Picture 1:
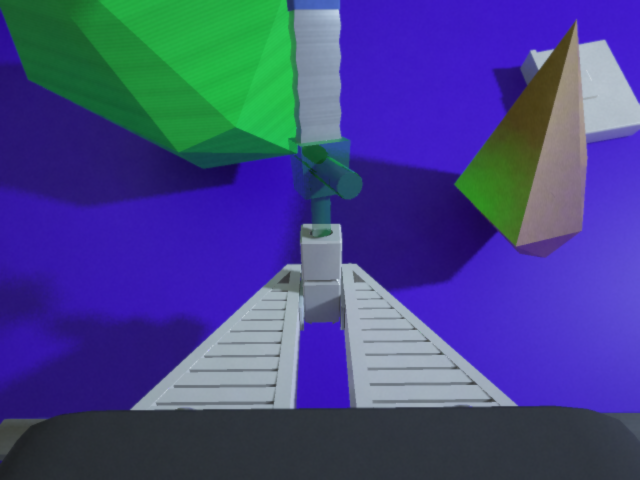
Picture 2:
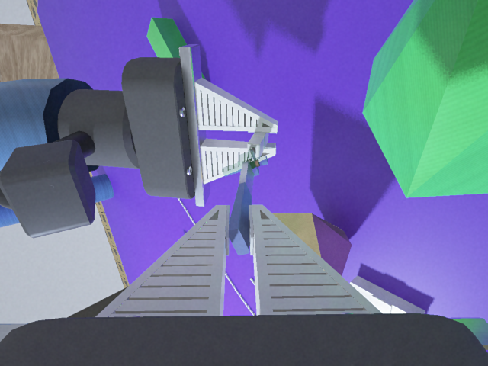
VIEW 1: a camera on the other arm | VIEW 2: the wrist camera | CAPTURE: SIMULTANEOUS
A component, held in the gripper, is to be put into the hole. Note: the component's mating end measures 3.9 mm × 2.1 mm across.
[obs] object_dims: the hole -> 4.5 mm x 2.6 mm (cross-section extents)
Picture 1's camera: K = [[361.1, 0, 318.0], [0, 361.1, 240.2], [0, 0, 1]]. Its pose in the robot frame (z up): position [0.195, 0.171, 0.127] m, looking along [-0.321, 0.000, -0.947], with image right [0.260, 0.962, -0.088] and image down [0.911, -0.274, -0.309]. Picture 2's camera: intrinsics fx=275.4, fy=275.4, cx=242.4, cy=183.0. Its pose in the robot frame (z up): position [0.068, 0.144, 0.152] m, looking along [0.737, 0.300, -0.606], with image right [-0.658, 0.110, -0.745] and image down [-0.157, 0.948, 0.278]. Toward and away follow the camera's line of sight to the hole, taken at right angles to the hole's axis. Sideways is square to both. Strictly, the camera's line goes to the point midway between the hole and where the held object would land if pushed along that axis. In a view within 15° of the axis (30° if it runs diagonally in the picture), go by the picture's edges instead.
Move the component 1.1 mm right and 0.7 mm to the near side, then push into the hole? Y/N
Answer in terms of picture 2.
No. Swing the component's back end 9 degrees left and 6 degrees to the far side, pivoting on its tip. Twist it 21 degrees clockwise, as seen from its back end. Then make that move, and push it straight in.

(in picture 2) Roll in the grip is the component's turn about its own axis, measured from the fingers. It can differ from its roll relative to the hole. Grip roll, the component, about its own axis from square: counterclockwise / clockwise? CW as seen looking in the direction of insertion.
counterclockwise

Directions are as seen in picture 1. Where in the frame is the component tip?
x=321, y=234

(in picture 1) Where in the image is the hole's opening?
x=320, y=232

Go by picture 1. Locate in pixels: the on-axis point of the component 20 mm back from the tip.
x=318, y=132

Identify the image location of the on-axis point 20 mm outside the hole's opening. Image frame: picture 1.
x=319, y=138

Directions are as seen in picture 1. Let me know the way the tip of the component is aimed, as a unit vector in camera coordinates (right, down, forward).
[0.04, 0.88, 0.47]

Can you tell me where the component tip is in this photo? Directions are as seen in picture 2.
x=250, y=151

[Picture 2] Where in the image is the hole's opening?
x=253, y=151

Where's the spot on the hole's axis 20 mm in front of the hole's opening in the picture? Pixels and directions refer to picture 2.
x=243, y=169

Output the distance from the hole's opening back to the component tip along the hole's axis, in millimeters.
0.3

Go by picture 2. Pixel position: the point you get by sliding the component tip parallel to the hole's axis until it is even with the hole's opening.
x=250, y=151

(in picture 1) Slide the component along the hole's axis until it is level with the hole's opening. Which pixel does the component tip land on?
x=321, y=236
